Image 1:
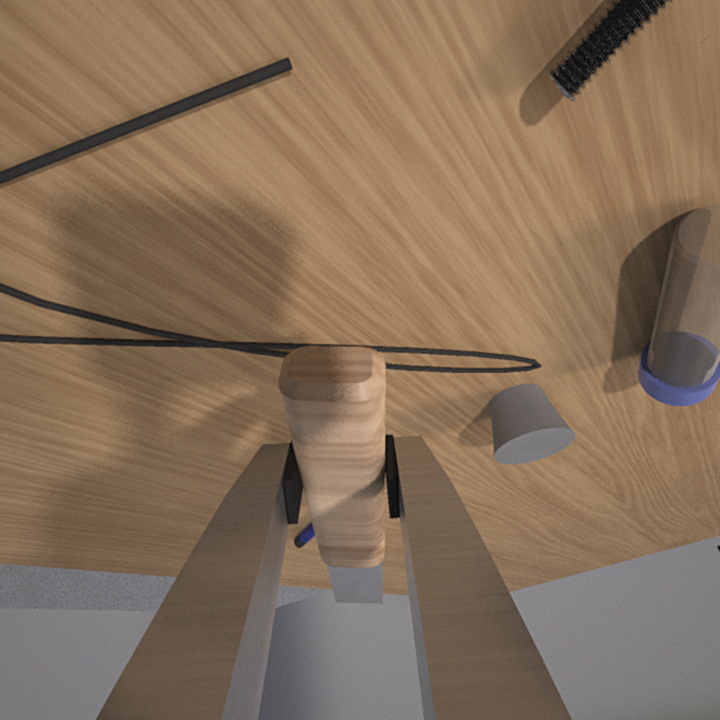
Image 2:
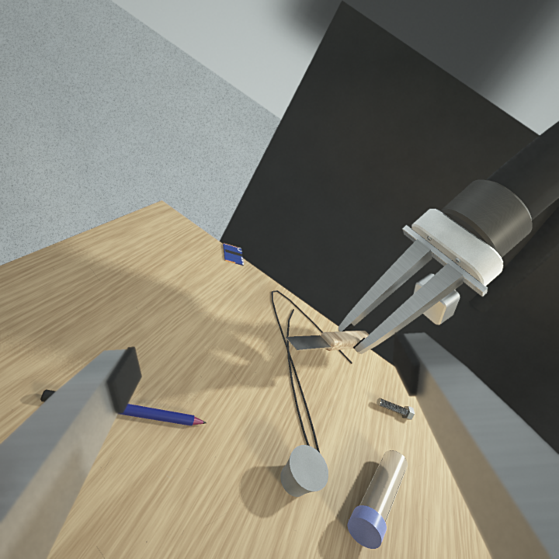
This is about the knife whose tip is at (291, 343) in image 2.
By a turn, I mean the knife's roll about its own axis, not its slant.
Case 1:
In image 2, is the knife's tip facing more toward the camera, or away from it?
Toward
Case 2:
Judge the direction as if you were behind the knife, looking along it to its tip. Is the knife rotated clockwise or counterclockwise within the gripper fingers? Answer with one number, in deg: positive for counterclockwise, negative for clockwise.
-5
